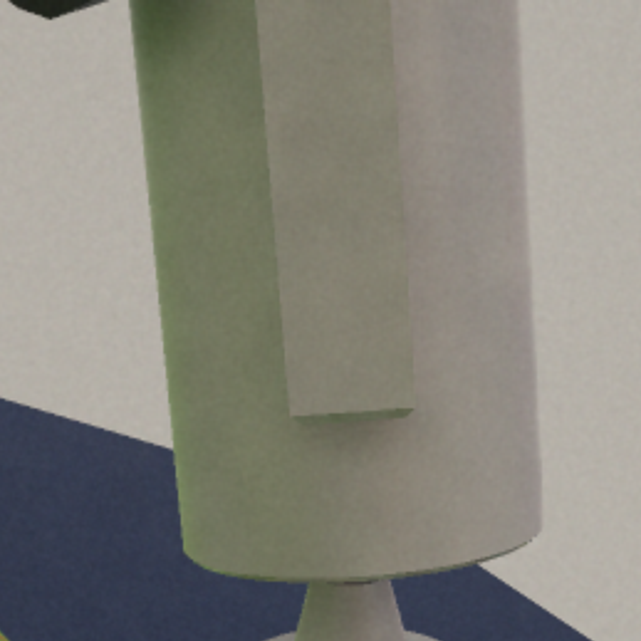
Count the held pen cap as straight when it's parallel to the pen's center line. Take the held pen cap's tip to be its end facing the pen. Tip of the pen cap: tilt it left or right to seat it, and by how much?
Left by 4°

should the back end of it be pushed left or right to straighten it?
right

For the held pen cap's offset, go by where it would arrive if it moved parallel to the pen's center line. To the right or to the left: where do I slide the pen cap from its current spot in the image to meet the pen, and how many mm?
To the left, 0.7 mm

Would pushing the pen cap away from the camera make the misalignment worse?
No

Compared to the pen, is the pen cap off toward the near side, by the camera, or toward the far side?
Toward the near side, 1.7 mm.

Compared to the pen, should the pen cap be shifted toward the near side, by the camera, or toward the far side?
Toward the far side, 1.7 mm.

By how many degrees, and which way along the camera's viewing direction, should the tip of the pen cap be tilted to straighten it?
4° away from the camera
